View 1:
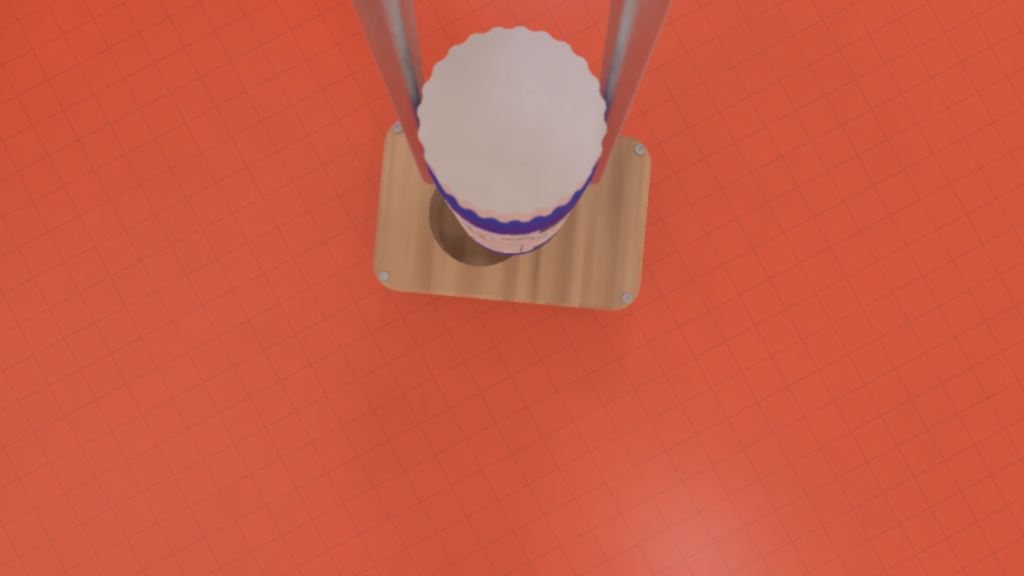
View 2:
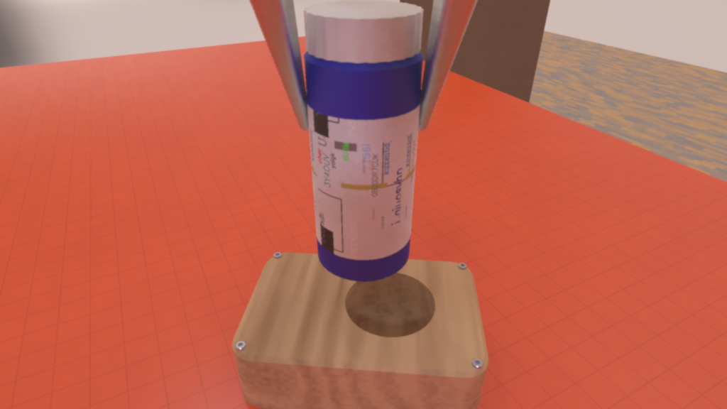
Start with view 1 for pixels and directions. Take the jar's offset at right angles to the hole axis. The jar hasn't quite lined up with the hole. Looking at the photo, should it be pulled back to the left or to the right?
It should be pulled back to the left.

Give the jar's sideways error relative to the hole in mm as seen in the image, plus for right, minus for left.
+12.4 mm

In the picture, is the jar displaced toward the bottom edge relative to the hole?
No

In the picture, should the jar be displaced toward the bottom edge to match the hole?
Yes

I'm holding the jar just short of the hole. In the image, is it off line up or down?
up
